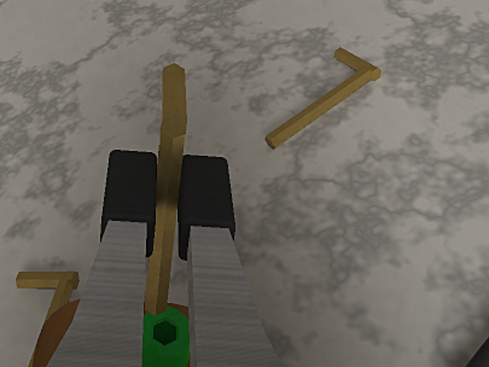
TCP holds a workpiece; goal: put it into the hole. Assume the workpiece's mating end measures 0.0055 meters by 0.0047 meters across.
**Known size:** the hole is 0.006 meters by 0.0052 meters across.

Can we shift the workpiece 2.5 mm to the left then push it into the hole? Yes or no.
No. That move goes the wrong way. Swing the workpiece's back end 8 degrees toward the viewer, pivoting on its tip. Move the workpiece 2.5 mm to the right. Then slide it straight in.
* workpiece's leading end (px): (155, 306)
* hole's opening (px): (164, 331)
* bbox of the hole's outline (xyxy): [153, 319, 176, 343]
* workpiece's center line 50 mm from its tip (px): (174, 111)
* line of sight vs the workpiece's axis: 43 degrees
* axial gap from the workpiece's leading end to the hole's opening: 8.7 mm
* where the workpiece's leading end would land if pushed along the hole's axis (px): (154, 330)
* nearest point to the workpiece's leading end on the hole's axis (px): (166, 306)
